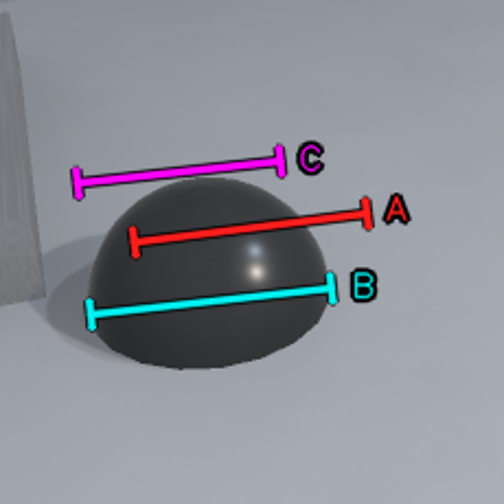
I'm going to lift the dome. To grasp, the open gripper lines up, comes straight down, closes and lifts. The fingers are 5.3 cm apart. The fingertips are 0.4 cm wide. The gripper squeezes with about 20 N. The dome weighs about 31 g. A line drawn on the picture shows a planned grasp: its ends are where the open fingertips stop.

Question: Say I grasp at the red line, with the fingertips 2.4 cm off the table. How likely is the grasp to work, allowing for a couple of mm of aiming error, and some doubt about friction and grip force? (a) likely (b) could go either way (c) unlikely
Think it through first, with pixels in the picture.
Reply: Open fingertips: (134, 242) and (366, 213)
Way in: clear.
The fingers overlap it by 0.4 cm from their tips.
They meet a corner or a slope.
That's too steep for friction to hold.
Answer: c
